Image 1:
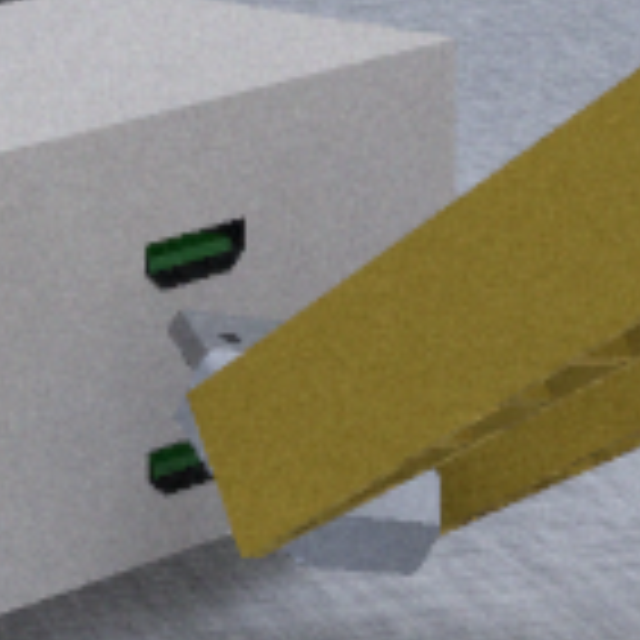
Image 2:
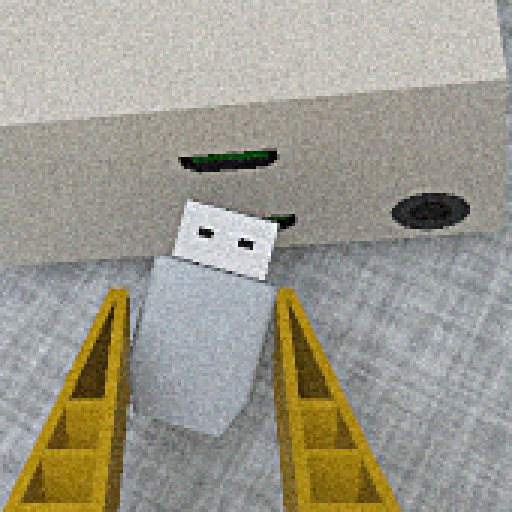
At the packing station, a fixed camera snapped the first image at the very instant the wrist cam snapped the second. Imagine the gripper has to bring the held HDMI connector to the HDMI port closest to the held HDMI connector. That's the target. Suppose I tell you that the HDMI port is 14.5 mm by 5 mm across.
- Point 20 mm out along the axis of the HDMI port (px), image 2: [228, 287]
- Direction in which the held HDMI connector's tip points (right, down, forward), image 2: [0.26, -0.96, 0.09]
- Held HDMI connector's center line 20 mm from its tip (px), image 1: [317, 463]
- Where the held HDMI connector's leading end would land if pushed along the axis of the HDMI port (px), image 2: [233, 183]
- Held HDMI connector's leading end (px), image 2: [233, 210]
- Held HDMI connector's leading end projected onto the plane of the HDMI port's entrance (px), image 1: [193, 324]
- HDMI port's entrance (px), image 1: [196, 255]
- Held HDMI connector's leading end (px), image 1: [227, 332]
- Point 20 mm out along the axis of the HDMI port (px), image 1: [354, 289]
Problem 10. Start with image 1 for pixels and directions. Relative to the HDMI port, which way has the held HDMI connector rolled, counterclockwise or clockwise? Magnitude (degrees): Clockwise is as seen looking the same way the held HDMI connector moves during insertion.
11.4° clockwise
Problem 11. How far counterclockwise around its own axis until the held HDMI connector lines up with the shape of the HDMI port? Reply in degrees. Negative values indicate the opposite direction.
11.4
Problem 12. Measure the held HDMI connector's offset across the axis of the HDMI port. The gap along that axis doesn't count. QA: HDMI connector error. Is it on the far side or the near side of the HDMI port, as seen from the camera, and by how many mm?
Far side, 1.7 mm
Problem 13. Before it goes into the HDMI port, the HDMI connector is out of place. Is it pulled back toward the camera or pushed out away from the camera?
Pushed out
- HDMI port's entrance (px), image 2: [229, 161]
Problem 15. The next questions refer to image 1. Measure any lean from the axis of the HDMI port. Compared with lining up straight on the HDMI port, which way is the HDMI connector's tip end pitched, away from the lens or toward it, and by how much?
Away from the lens, 11.5°
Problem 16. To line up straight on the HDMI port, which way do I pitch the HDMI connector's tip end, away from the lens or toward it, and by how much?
Toward the lens, 11.5°
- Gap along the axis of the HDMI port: 4.5 mm
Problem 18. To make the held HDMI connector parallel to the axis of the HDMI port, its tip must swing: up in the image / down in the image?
Down
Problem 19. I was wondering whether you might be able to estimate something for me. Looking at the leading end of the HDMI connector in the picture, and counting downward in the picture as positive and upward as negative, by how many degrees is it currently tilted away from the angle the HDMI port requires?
-30.0°
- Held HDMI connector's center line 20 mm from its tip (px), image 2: [199, 341]
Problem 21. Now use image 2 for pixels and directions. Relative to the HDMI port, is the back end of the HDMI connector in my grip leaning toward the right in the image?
No
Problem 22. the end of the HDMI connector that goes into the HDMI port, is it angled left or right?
right
